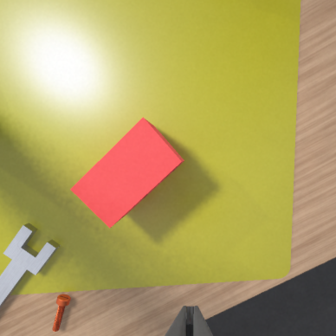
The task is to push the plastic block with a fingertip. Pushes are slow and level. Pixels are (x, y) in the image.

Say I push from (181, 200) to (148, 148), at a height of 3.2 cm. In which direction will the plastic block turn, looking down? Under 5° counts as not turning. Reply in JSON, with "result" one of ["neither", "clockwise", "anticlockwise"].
{"result": "anticlockwise"}
